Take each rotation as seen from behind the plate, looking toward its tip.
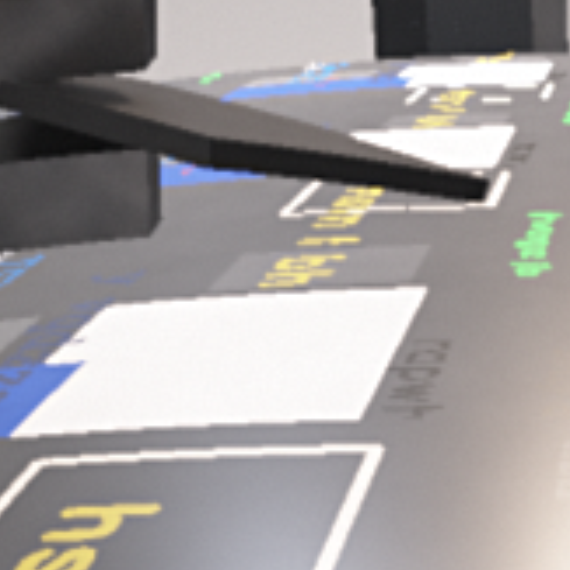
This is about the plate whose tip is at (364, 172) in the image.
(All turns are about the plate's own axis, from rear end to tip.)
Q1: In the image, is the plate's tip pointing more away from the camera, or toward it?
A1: toward
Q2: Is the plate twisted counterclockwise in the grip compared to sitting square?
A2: yes
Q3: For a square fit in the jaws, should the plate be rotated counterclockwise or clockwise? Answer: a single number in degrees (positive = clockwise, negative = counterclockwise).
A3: 17.7
